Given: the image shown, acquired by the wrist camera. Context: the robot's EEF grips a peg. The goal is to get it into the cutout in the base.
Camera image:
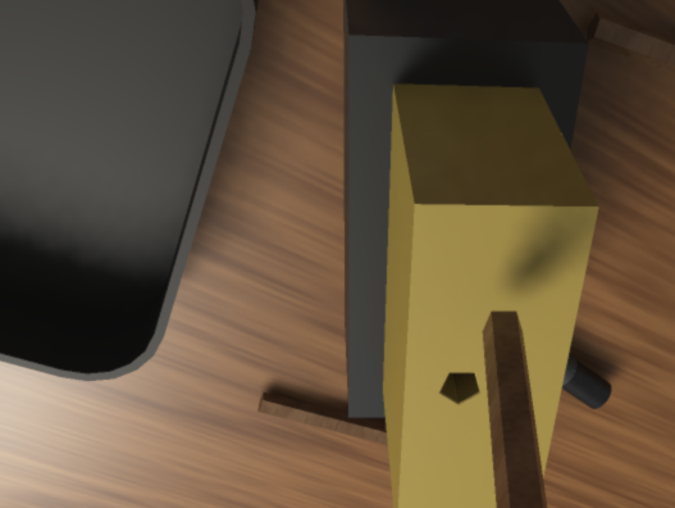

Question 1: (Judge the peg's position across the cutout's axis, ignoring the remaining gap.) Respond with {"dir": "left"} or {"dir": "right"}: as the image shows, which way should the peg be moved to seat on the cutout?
{"dir": "left"}

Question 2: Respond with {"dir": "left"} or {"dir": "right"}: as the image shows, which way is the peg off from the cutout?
{"dir": "right"}

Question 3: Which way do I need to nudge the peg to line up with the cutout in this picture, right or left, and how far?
Left, 10 mm

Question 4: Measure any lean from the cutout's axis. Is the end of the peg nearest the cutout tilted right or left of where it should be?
right

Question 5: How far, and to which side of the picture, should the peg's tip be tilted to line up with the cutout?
5° to the left

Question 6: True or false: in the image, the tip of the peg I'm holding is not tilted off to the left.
True

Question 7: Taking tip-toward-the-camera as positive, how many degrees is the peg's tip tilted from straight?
-2 degrees

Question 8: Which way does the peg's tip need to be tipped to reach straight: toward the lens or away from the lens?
Toward the lens, by 2°.

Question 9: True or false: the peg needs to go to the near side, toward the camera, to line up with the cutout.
False
